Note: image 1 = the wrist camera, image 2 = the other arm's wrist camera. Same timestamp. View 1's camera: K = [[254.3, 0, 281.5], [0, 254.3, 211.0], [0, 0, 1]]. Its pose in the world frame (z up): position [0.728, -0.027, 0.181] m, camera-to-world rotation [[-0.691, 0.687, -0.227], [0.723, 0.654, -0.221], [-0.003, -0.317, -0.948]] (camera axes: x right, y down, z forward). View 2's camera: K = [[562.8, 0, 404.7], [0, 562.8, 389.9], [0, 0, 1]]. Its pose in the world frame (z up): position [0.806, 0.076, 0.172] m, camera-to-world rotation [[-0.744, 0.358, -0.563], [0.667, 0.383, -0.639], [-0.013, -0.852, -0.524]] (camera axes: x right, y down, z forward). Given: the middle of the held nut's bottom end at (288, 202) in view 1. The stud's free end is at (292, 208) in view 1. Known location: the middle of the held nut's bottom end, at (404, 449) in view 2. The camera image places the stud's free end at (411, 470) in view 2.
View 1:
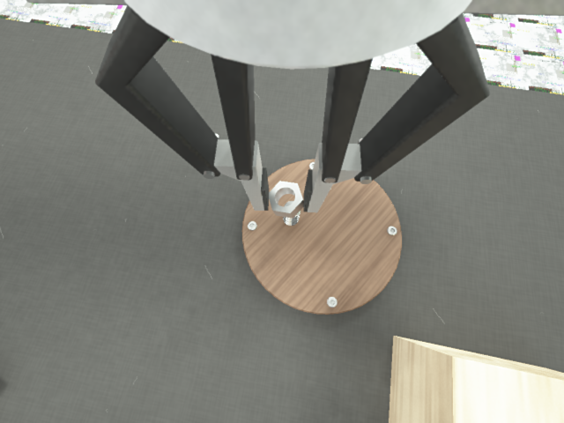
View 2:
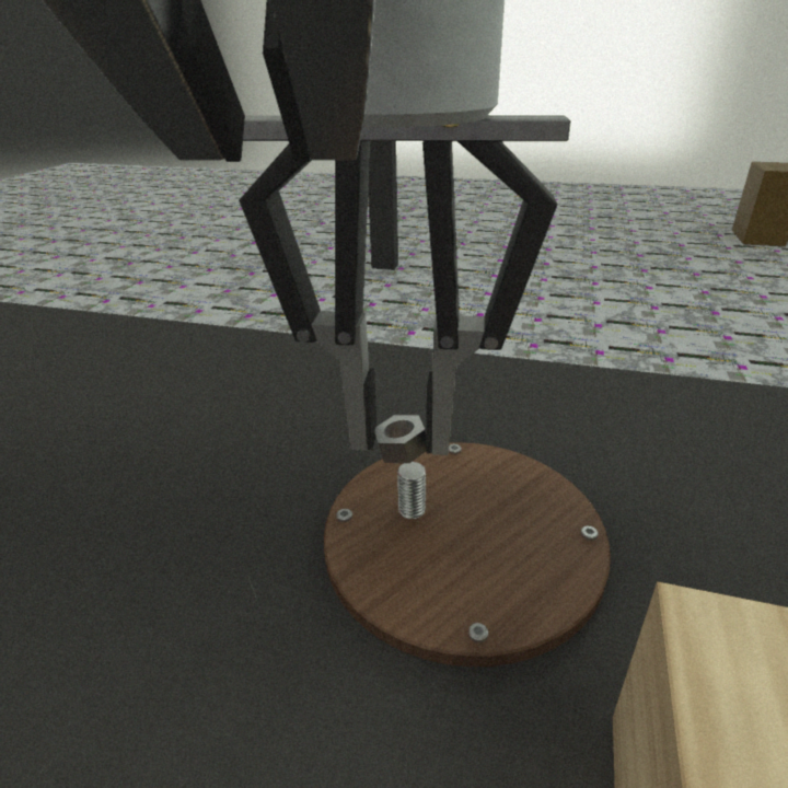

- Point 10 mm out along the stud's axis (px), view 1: (292, 203)
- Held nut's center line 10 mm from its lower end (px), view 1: (285, 196)
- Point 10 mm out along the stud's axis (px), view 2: (411, 451)
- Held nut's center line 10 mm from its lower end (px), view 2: (398, 429)
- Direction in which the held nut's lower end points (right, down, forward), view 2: [0.21, 0.85, 0.48]
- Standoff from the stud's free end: 10.9 mm
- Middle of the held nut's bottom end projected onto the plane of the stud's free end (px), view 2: (404, 469)
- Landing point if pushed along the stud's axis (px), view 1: (287, 208)
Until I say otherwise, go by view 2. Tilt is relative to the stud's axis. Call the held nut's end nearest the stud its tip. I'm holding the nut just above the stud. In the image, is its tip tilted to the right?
Yes
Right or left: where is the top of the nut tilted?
left
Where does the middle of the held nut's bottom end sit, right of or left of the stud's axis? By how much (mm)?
2.9 mm left
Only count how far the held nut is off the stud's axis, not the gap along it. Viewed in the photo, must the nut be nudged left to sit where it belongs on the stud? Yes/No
No
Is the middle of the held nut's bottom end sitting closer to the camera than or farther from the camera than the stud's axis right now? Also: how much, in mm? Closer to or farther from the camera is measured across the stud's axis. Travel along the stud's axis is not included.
0.4 mm farther
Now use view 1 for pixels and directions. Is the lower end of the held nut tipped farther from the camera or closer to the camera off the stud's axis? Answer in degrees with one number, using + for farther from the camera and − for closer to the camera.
0
